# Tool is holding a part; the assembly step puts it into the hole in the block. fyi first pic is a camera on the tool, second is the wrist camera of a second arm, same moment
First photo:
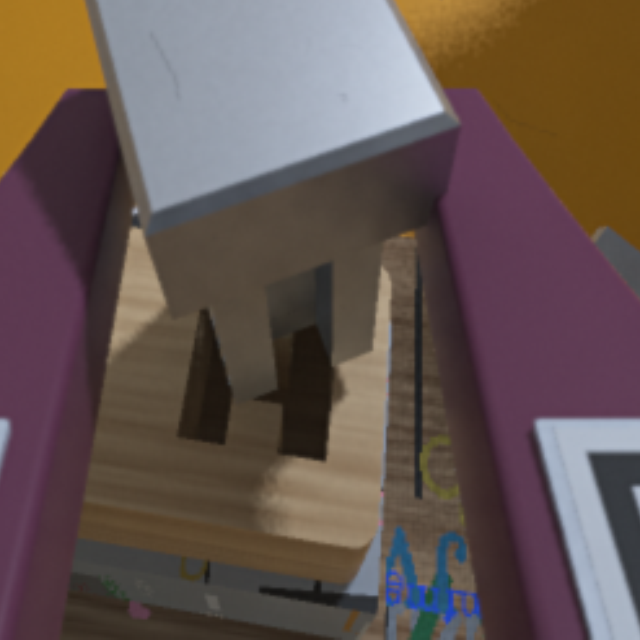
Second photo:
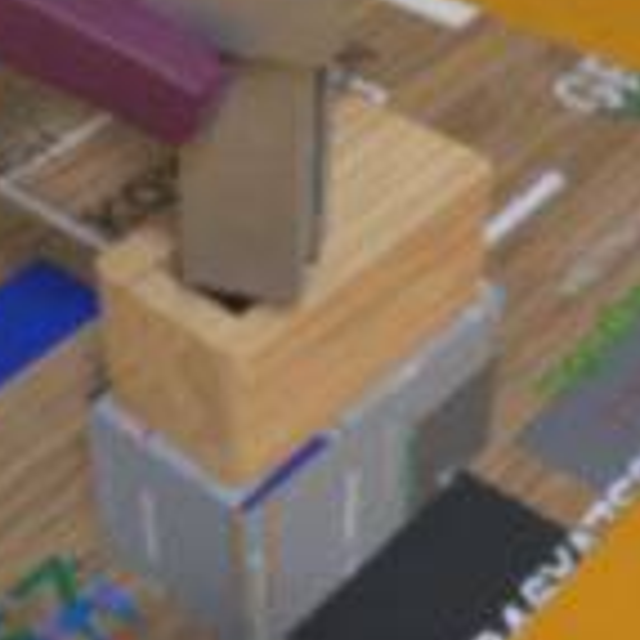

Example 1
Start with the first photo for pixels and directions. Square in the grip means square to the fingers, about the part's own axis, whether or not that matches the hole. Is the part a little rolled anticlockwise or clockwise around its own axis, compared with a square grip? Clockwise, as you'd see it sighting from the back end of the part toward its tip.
Anticlockwise
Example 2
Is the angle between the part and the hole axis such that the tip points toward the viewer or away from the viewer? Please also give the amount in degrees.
0°
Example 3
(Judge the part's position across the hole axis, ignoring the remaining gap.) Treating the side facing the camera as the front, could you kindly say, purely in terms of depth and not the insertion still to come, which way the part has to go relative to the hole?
Toward the front
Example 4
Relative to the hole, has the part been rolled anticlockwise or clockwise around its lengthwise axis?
Anticlockwise
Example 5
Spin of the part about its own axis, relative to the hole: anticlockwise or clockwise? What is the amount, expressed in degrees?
Anticlockwise, 27°
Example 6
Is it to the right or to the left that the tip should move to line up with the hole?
Left
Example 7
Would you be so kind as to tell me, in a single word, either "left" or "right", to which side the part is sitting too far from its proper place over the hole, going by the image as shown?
right
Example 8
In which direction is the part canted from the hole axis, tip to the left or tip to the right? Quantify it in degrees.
Right, 2°
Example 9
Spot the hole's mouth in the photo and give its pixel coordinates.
(262, 367)
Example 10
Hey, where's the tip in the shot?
(280, 305)
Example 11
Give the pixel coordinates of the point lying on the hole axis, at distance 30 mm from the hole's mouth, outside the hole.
(259, 275)
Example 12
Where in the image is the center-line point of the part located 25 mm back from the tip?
(272, 219)
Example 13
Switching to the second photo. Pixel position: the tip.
(257, 257)
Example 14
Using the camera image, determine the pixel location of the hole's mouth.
(236, 262)
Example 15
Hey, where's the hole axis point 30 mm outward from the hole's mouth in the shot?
(230, 97)
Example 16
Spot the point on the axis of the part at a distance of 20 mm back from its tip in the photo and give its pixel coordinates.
(257, 144)
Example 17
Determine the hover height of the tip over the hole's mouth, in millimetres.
5.0 mm
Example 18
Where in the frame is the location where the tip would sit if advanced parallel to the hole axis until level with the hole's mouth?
(257, 284)
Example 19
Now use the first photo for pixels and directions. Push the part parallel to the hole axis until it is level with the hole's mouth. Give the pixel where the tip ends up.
(280, 319)
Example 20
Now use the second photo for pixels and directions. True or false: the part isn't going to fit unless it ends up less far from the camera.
False
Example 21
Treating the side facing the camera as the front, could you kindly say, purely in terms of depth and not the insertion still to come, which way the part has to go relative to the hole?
Toward the back
